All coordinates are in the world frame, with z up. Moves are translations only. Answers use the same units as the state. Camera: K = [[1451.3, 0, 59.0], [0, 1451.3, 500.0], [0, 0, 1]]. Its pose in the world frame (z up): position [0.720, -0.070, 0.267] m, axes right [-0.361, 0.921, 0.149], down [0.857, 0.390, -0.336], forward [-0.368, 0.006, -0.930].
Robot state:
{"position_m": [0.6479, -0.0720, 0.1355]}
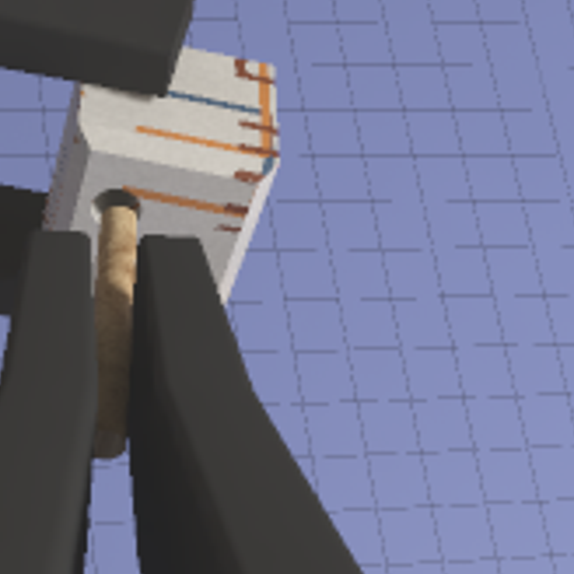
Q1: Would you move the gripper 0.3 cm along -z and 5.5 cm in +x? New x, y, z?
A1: [0.7029, -0.0720, 0.1325]
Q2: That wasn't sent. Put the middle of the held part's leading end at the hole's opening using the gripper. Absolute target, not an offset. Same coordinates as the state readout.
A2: [0.6416, -0.0731, 0.1277]
